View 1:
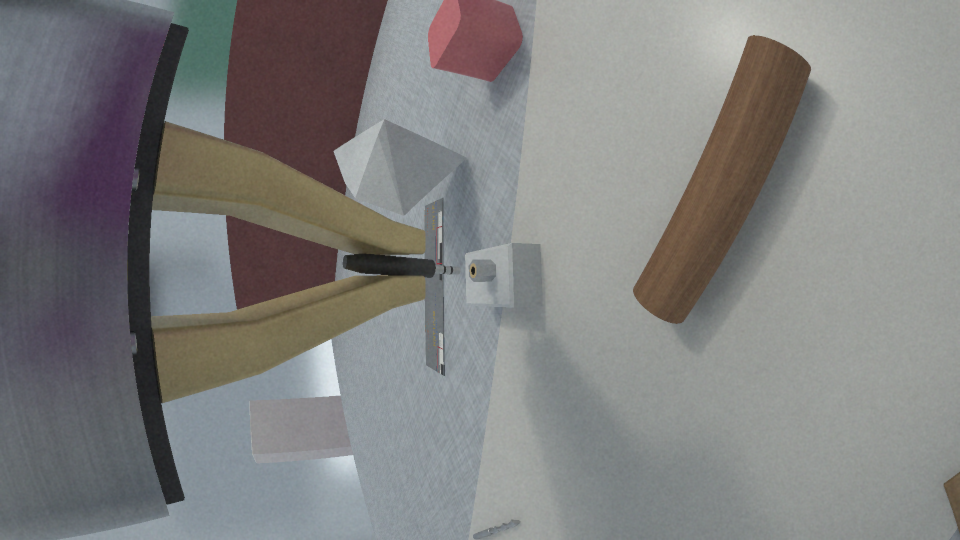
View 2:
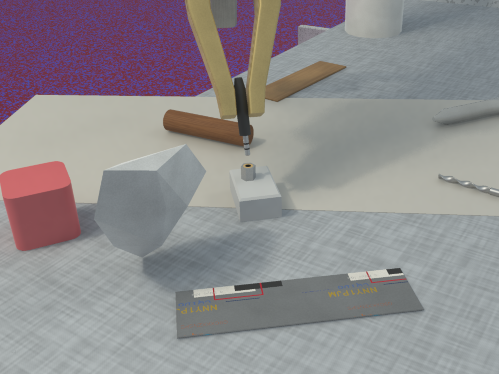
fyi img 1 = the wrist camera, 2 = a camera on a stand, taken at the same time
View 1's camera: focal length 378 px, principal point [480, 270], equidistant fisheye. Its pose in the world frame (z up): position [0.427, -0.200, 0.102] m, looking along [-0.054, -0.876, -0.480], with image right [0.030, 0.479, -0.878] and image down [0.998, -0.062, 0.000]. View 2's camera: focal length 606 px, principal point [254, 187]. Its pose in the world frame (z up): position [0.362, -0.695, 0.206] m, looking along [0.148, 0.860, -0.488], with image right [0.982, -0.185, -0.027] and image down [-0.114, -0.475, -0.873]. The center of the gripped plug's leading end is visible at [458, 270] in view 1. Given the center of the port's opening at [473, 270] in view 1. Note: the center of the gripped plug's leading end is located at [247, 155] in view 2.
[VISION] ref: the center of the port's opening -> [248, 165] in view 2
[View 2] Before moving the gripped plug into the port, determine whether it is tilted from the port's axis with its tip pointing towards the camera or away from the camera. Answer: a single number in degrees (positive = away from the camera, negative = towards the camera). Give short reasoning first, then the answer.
If it were straight, the gripped plug would be seen about 64° from end-on
It's seen about 74° from end-on
Its rear end leans 74 - 64 = 10° away from the camera, so its tip points towards the camera
=> -10
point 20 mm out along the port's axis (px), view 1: [430, 270]
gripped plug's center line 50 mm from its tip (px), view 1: [346, 262]
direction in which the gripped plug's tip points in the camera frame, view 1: [0.78, 0.06, 0.62]
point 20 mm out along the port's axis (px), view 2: [247, 137]
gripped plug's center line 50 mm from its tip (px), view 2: [238, 78]
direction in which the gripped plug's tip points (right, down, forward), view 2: [0.11, 0.94, 0.33]
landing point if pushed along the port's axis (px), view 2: [248, 165]
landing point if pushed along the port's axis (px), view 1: [474, 270]
